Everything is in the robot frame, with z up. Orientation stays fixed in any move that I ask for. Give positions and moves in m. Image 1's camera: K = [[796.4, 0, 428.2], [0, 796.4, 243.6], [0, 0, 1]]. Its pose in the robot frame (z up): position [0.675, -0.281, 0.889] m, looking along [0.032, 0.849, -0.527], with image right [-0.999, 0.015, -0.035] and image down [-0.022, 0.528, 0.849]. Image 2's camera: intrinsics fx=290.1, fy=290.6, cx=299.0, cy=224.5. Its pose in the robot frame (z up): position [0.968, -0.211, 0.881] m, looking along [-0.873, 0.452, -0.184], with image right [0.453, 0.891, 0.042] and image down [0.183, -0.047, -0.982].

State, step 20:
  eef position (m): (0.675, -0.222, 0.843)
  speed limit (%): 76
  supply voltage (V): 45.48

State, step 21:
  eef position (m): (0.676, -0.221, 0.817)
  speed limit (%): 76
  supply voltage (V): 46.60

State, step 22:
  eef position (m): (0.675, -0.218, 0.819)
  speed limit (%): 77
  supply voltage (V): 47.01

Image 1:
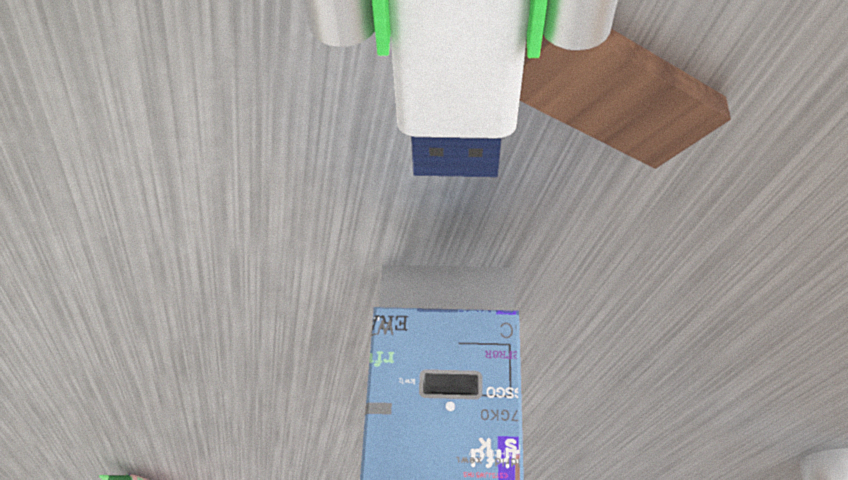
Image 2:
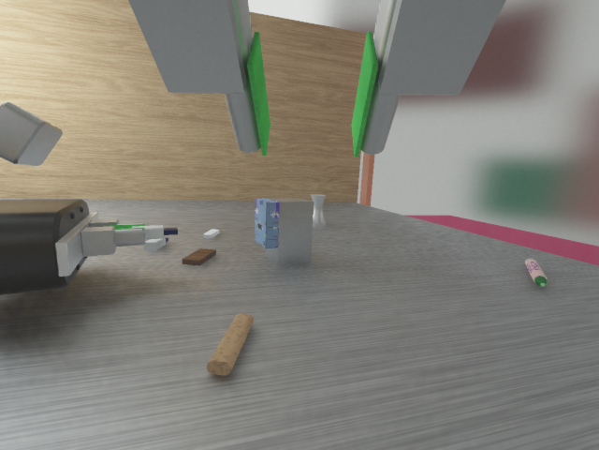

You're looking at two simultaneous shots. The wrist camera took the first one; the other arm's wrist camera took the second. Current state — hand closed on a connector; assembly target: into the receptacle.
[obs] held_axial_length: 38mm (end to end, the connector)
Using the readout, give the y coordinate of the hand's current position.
-0.218 m

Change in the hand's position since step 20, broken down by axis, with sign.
(0.000, 0.004, -0.024)

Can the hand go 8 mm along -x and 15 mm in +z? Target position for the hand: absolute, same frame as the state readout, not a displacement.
(0.667, -0.218, 0.834)
